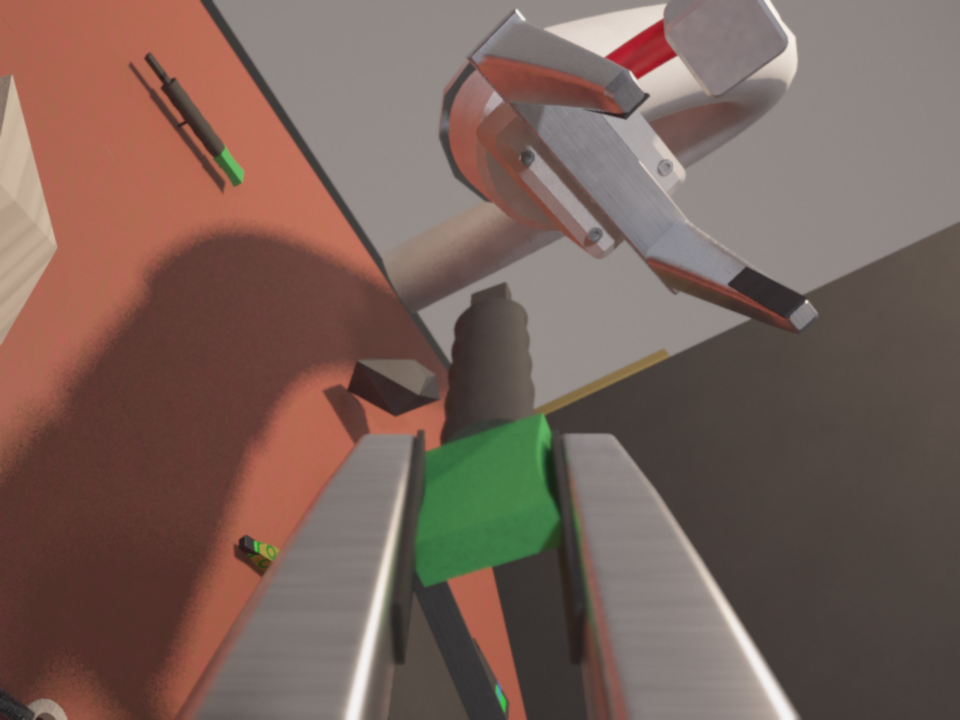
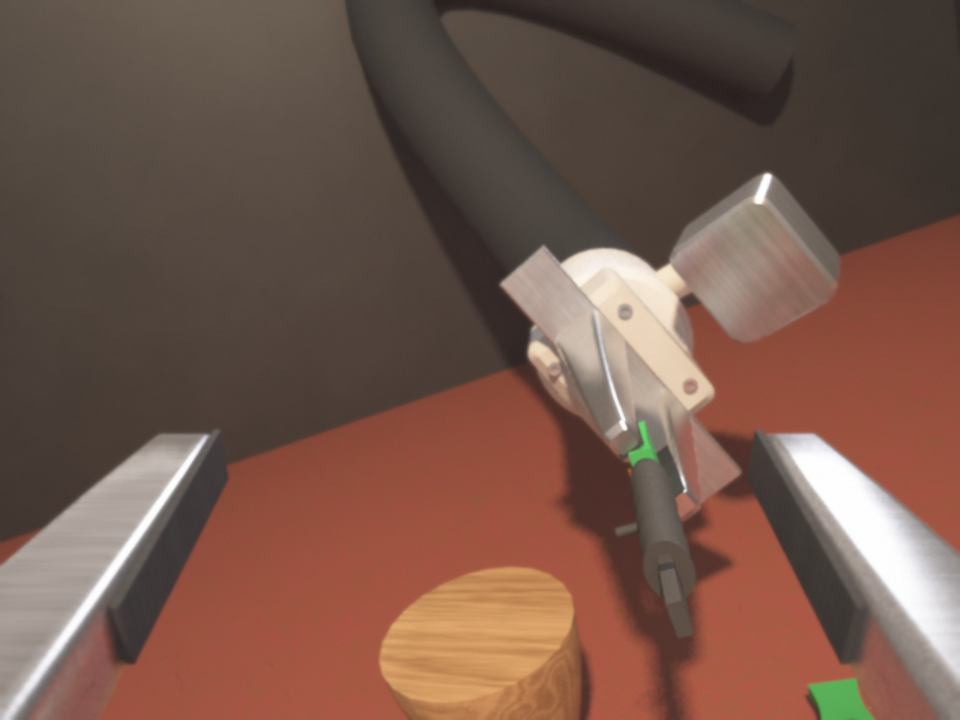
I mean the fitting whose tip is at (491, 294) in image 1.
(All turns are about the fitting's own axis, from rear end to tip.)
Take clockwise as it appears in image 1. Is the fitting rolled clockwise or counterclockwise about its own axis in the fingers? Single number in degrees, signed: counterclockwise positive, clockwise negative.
21
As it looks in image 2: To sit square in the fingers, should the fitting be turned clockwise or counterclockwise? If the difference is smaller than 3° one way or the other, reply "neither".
Counterclockwise
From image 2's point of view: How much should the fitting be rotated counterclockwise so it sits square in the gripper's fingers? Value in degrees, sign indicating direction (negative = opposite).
21
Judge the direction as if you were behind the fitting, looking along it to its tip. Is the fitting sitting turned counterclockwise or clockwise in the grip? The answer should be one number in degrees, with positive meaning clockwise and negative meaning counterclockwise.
-21
